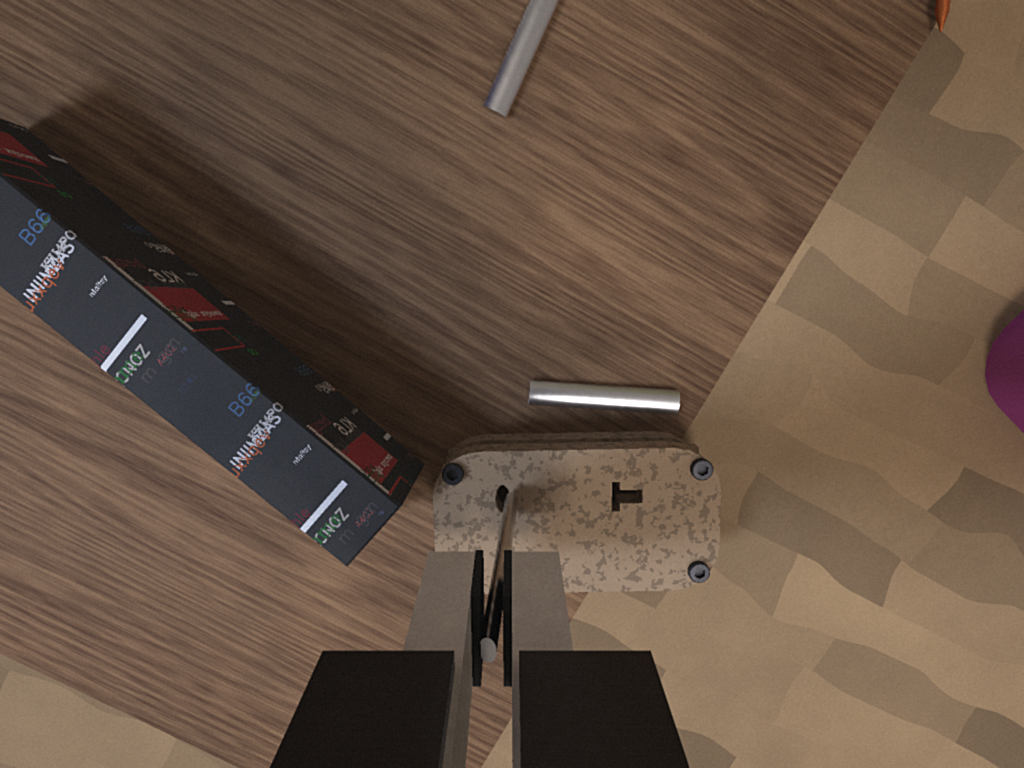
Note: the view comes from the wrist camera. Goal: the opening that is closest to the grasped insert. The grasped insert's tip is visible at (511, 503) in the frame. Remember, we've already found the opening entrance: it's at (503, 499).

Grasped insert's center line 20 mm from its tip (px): (501, 562)
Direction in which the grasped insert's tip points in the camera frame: [0.10, -0.47, 0.87]
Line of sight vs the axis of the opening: 20 degrees
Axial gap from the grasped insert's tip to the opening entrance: 2.3 mm
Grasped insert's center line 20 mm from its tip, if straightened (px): (511, 535)
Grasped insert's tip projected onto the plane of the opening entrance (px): (511, 500)

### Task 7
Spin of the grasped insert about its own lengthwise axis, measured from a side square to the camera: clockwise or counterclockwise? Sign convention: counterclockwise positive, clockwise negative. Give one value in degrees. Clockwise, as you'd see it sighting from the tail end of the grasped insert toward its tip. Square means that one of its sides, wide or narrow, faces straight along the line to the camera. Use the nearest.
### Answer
+8

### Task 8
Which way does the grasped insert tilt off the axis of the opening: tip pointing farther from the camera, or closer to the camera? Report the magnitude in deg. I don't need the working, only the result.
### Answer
20 degrees closer

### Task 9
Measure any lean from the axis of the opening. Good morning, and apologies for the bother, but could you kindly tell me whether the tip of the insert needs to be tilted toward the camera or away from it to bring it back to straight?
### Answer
Away

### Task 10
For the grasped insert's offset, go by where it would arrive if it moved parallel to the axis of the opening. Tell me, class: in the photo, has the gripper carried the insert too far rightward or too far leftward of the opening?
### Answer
It has carried it too far rightward.

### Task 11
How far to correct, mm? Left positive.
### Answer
2.2 mm

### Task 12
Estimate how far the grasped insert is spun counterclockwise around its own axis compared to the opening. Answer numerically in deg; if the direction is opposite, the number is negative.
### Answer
-1

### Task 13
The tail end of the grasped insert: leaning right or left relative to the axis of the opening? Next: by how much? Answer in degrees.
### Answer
5 degrees left
